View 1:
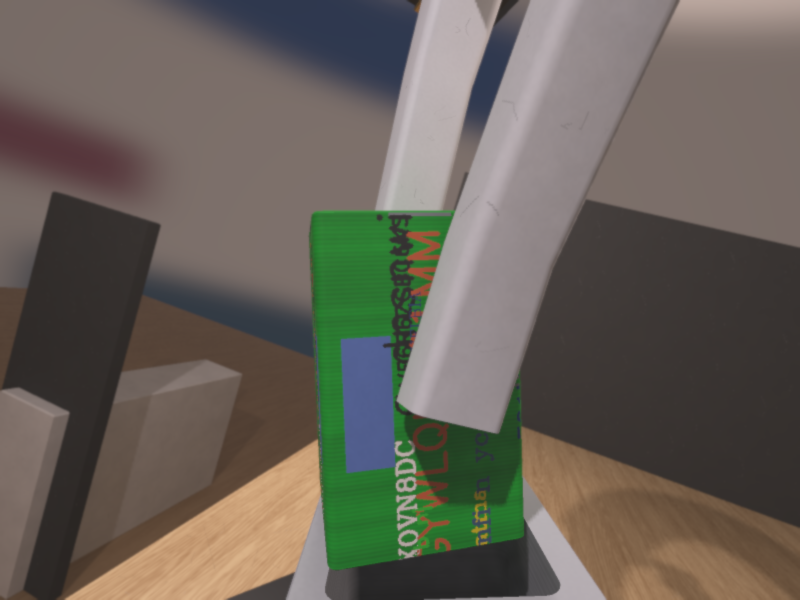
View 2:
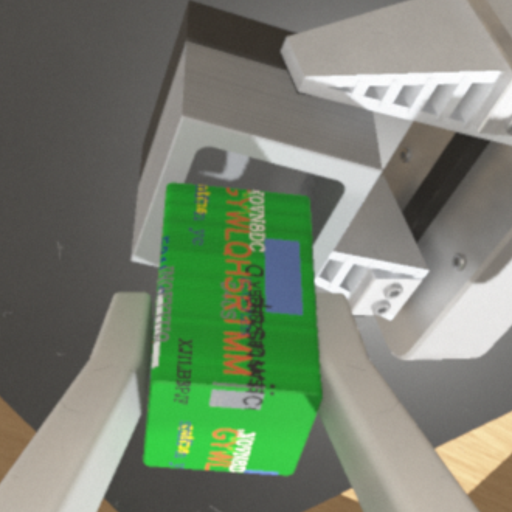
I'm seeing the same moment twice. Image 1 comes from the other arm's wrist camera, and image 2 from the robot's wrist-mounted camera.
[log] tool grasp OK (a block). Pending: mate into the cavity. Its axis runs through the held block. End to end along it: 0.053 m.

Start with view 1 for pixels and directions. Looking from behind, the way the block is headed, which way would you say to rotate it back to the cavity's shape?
Clockwise.
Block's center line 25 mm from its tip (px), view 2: x=229, y=320
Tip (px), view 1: x=408, y=505
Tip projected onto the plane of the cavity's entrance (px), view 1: x=408, y=521
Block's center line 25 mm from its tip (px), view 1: x=403, y=375
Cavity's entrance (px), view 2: x=249, y=219
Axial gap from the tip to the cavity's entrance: 0.003 m
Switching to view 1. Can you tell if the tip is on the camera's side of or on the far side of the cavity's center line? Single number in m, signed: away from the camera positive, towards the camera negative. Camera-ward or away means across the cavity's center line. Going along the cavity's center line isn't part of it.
0.003
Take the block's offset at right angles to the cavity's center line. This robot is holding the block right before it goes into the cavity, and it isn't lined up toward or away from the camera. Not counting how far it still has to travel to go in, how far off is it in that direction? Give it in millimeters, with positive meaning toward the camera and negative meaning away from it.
-3 mm
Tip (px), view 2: x=230, y=238
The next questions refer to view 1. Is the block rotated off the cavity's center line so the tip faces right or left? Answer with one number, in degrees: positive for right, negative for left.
1
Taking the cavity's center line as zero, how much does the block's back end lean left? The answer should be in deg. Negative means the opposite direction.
1
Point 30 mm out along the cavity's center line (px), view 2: x=250, y=317
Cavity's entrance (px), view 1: x=433, y=530
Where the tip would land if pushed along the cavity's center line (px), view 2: x=230, y=228
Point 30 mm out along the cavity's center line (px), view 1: x=430, y=368
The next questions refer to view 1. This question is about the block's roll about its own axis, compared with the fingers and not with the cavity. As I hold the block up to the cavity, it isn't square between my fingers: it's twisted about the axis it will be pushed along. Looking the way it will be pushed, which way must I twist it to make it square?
Counterclockwise
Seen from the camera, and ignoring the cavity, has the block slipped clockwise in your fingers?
Yes
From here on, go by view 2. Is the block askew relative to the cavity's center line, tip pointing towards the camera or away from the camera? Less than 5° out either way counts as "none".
none
